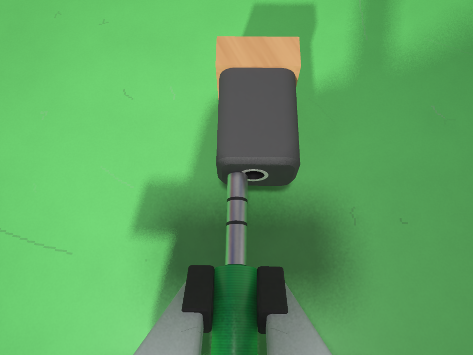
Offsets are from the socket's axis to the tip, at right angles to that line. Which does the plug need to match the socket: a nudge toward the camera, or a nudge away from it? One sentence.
It needs a nudge away from the camera.
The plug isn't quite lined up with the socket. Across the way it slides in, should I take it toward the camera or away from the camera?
away
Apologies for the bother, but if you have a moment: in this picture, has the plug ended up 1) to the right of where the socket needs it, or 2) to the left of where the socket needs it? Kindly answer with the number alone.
2
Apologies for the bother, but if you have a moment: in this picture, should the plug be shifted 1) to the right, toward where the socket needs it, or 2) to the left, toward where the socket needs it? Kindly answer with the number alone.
1
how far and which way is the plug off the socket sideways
5 mm left
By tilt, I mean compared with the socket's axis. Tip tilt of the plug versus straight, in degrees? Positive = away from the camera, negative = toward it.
+1.8°
